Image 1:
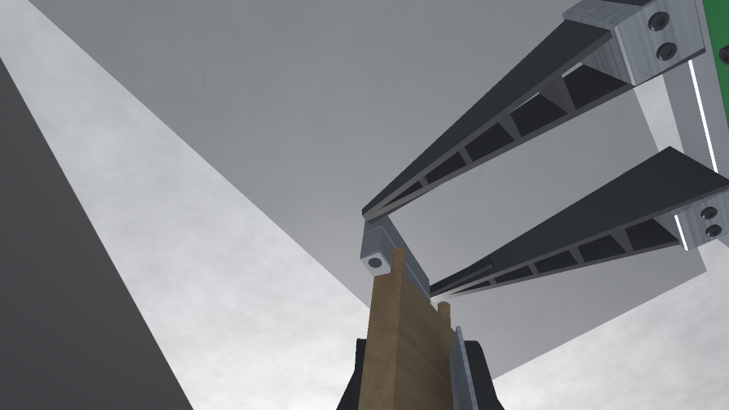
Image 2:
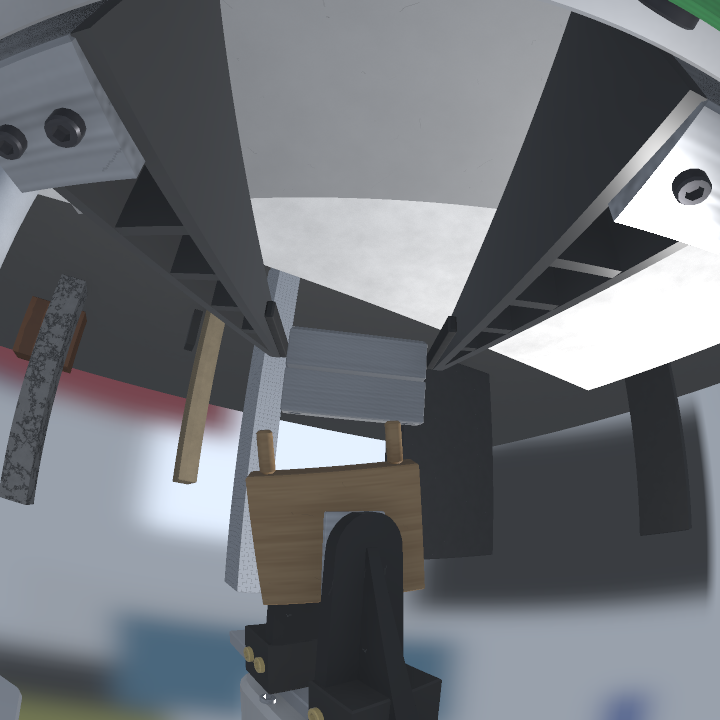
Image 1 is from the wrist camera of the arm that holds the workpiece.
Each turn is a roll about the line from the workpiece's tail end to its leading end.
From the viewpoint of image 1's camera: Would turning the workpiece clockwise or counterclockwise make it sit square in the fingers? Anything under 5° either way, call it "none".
clockwise
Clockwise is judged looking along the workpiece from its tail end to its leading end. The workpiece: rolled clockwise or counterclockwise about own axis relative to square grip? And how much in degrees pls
counterclockwise, 31°
